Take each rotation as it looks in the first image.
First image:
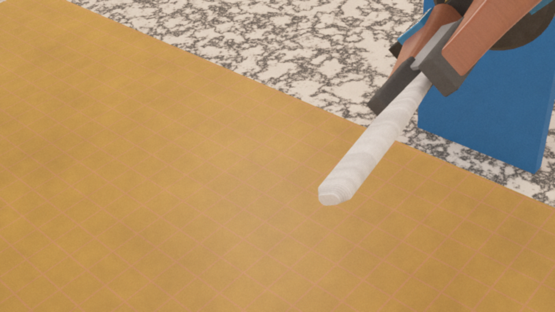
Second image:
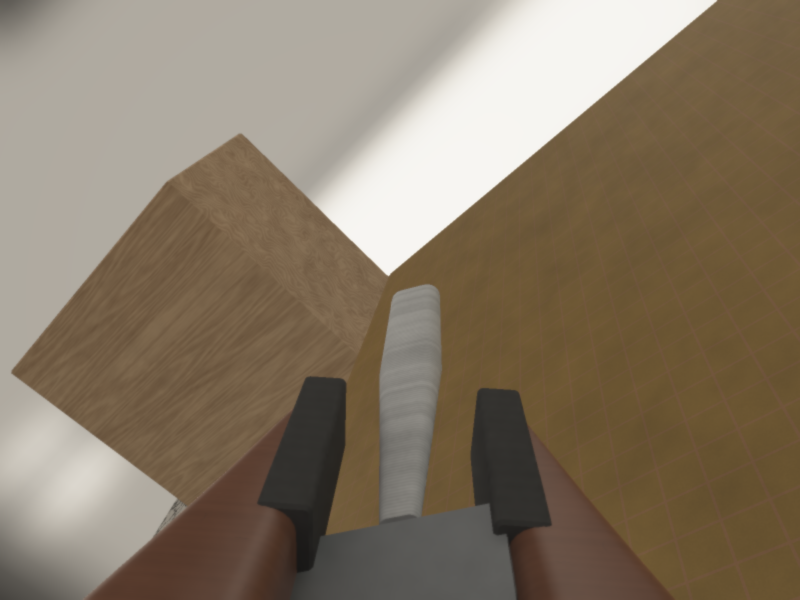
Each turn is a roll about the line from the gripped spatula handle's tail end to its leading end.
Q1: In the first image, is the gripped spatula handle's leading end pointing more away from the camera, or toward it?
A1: Toward
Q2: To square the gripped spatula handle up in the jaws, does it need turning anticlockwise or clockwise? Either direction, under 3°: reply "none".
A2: Anticlockwise
